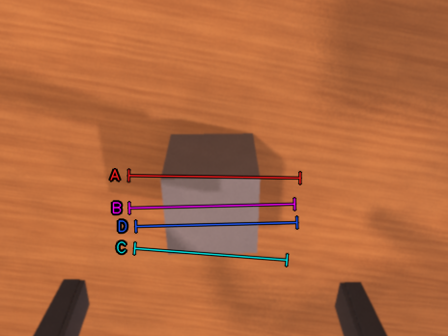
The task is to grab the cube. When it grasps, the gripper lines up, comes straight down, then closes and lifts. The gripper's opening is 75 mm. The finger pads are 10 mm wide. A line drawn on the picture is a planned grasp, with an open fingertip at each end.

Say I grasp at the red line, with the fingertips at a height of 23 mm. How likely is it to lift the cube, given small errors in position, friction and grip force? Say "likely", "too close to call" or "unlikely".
likely
